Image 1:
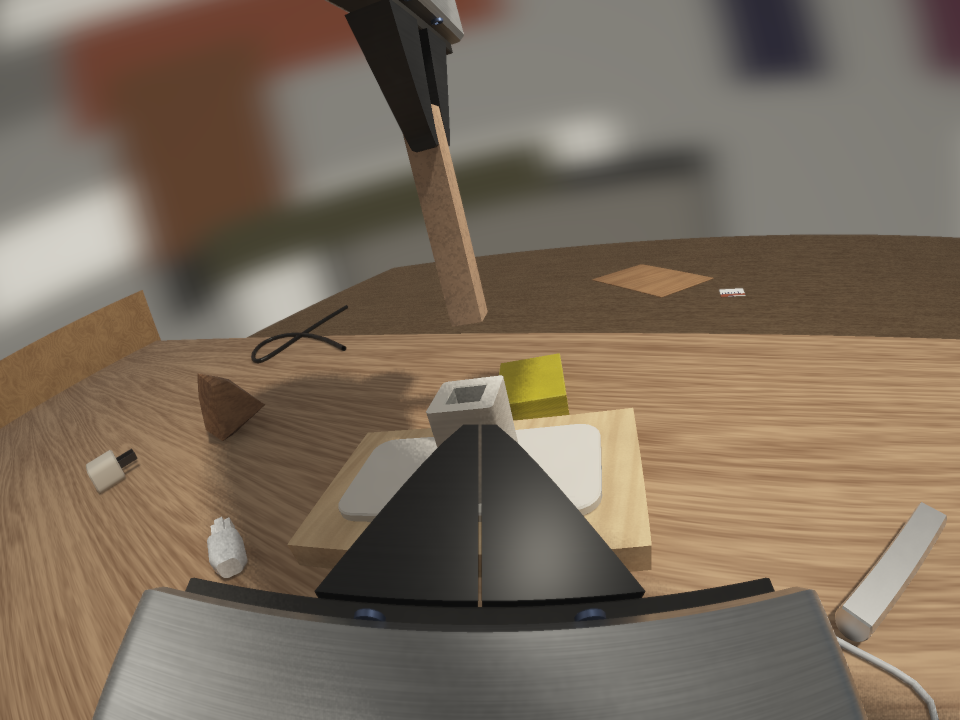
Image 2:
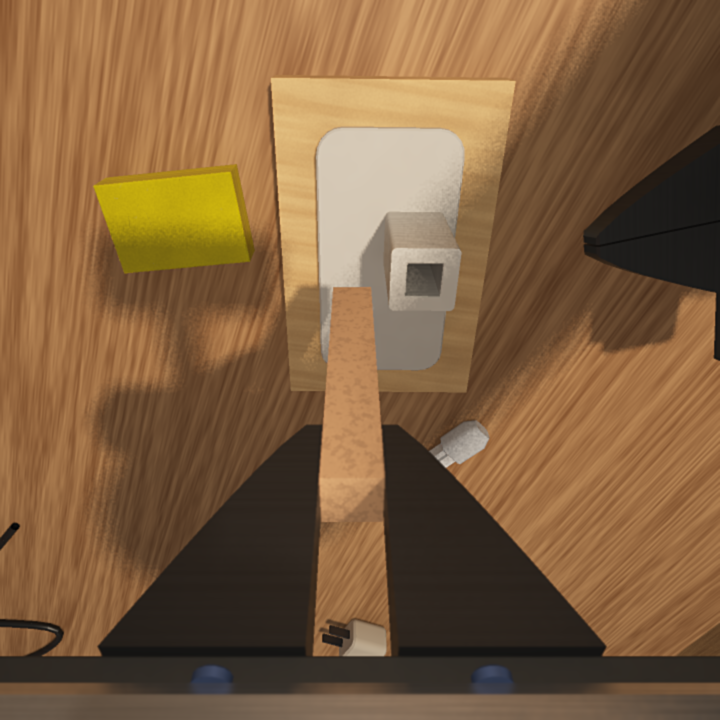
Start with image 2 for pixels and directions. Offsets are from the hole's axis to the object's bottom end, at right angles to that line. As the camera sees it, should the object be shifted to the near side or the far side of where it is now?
the far side
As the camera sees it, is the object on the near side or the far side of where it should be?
the near side
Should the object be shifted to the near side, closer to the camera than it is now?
No
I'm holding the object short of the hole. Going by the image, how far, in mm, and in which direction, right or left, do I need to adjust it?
25.7 mm, right
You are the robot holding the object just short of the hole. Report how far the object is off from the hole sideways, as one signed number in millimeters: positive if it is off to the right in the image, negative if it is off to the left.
-25.7 mm
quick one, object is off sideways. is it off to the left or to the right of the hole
to the left
